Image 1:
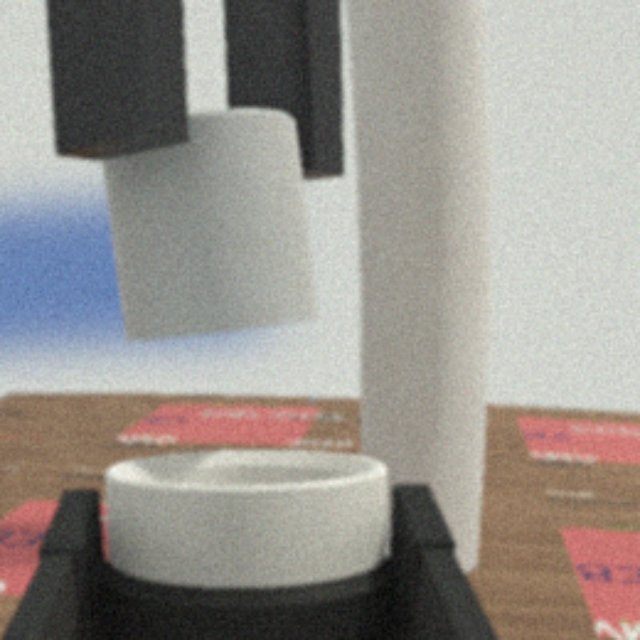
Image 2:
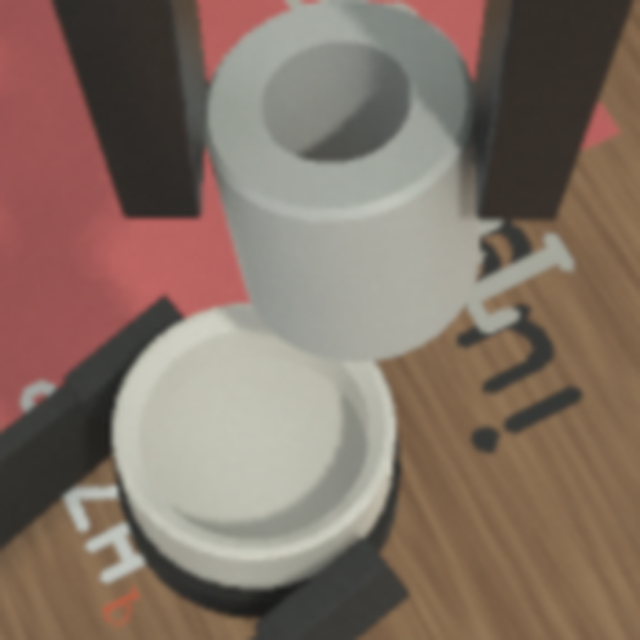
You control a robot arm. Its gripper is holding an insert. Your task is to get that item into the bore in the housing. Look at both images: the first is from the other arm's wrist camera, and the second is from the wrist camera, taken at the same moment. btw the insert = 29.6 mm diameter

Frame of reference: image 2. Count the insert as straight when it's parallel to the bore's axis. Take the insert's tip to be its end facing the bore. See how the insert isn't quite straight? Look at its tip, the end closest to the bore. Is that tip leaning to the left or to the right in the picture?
Right
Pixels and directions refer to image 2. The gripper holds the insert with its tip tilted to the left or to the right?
The tip is tilted to the right.
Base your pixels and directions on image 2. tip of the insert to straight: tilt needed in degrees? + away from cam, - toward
+2.6°
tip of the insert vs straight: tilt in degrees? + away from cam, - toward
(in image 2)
-2.6°
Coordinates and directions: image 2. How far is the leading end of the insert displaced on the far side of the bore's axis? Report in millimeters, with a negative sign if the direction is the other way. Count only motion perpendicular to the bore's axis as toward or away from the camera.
13.9
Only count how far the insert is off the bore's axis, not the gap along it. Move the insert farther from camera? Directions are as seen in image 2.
No
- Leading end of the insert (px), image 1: (222, 328)
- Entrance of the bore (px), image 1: (245, 465)
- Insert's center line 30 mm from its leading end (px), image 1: (197, 134)
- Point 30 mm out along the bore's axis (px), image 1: (239, 240)
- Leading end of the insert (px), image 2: (360, 258)
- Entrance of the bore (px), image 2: (253, 424)
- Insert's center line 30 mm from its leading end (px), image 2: (337, 107)
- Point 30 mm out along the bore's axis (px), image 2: (241, 317)
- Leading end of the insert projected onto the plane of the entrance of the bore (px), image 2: (357, 328)
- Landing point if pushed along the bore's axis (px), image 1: (225, 449)
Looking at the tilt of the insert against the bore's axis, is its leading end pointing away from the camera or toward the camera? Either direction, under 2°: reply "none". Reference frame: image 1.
Away
